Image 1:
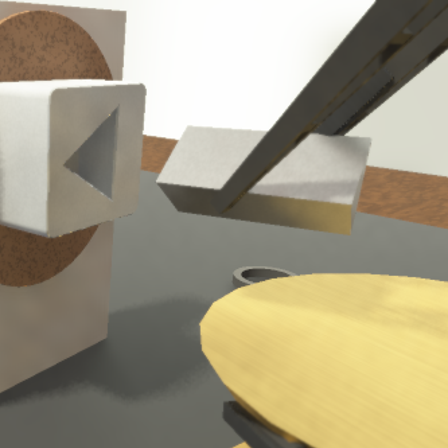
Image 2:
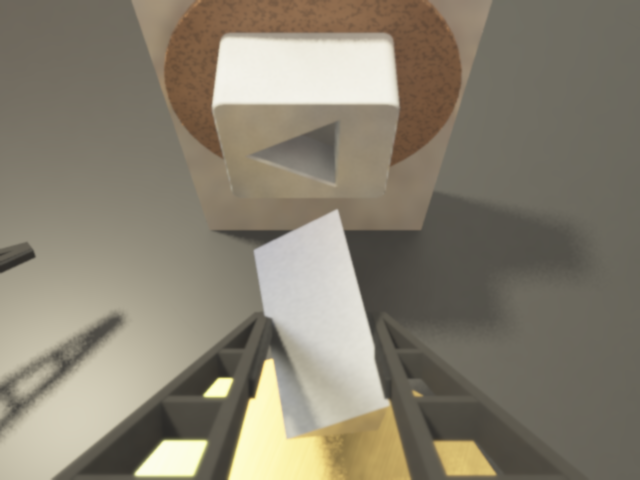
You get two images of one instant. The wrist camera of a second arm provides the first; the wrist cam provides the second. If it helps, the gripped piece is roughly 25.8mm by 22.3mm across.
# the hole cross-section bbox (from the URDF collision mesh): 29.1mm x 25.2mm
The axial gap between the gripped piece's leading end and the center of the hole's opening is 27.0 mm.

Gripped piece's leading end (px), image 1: (174, 173)
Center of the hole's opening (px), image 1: (99, 158)
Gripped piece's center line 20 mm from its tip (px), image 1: (243, 180)
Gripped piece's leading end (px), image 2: (309, 240)
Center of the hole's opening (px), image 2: (307, 156)
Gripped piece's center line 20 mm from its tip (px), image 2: (324, 308)
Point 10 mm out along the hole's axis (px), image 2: (306, 185)
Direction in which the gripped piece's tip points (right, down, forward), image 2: [-0.20, -0.85, 0.48]
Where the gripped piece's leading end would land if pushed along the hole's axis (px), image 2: (309, 159)
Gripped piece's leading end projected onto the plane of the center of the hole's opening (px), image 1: (100, 162)
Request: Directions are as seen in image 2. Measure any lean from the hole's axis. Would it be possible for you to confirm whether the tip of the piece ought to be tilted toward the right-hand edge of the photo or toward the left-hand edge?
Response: It ought to be tilted toward the right-hand edge.
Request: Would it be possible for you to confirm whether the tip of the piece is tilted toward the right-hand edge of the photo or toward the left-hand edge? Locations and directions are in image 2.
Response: It is tilted toward the left-hand edge.
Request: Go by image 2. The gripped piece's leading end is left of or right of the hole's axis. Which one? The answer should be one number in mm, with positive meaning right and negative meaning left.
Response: 0.8
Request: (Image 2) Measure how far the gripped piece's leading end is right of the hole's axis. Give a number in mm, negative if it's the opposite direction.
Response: 0.8
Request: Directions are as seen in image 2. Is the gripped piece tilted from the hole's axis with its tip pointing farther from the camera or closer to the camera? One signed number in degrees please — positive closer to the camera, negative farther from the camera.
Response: 0
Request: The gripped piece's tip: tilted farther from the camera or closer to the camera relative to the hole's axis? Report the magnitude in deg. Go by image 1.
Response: 11° closer
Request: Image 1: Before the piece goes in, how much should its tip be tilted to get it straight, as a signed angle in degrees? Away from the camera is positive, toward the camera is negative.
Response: +11°
